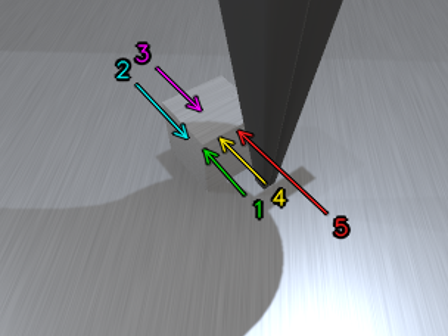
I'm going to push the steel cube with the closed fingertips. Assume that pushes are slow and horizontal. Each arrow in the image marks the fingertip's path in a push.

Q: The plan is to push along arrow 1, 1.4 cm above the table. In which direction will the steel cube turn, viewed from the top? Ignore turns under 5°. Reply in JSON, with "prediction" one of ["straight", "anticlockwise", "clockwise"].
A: {"prediction": "clockwise"}
